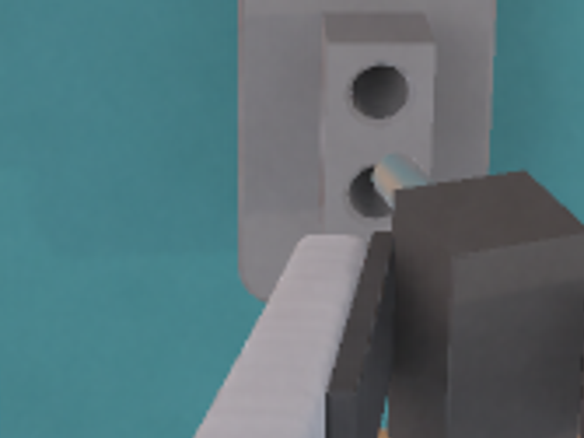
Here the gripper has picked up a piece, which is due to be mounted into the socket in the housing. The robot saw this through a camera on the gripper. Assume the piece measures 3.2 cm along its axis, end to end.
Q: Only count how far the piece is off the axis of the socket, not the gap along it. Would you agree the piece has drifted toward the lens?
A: No
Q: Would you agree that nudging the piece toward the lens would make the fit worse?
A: No
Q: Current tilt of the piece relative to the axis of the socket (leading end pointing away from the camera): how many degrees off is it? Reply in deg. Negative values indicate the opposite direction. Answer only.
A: -3
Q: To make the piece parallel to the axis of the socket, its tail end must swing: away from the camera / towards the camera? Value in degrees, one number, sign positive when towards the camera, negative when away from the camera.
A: 3
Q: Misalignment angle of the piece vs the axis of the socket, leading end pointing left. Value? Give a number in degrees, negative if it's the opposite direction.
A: 14
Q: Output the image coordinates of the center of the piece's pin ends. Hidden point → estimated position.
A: (393, 228)
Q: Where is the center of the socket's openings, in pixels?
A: (379, 145)
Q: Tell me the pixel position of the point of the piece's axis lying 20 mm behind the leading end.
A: (467, 316)
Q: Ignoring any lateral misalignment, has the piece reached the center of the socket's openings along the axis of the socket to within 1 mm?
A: No
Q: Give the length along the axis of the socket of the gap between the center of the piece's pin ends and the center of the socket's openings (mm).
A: 15.2
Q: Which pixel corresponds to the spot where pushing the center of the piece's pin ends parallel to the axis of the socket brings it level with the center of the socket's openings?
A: (380, 169)
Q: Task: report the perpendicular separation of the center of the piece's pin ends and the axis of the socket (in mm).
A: 2.9
